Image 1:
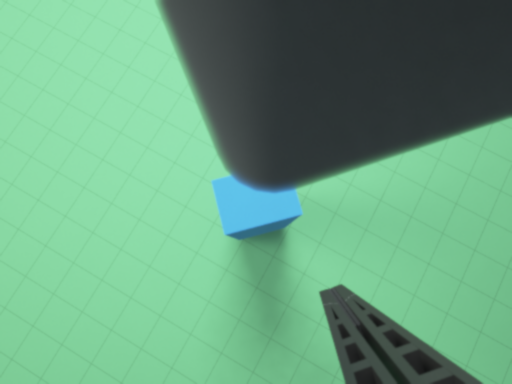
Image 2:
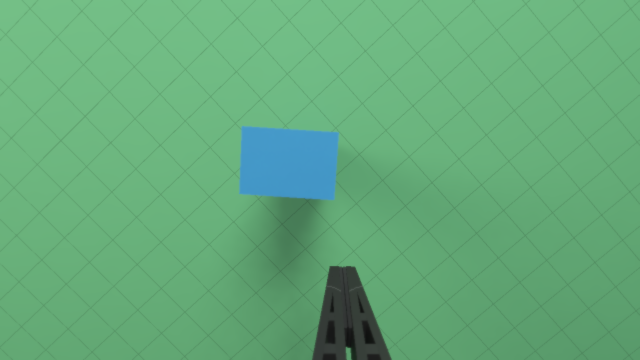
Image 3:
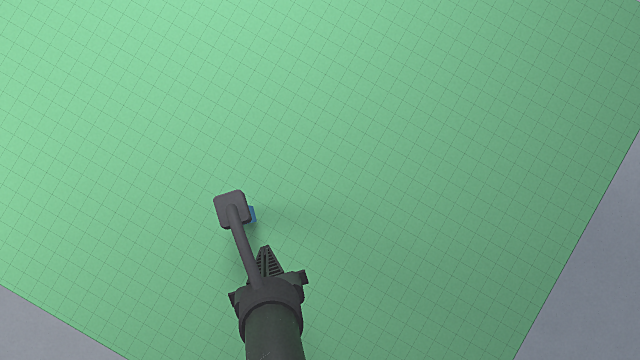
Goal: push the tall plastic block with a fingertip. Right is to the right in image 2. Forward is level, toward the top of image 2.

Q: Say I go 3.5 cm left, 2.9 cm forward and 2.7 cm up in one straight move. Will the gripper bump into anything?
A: No
